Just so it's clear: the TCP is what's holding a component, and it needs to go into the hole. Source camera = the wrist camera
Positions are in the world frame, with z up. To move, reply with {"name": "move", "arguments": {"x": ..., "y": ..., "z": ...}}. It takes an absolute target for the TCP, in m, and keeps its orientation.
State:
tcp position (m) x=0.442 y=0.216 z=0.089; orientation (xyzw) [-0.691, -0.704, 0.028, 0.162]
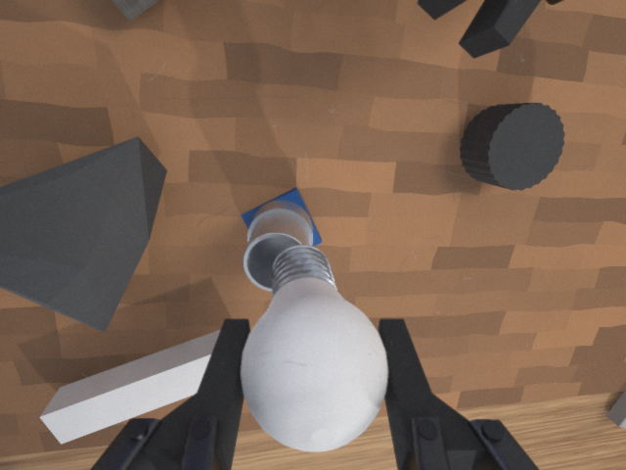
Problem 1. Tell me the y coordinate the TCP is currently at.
0.216 m
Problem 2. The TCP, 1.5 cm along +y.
{"name": "move", "arguments": {"x": 0.442, "y": 0.231, "z": 0.089}}
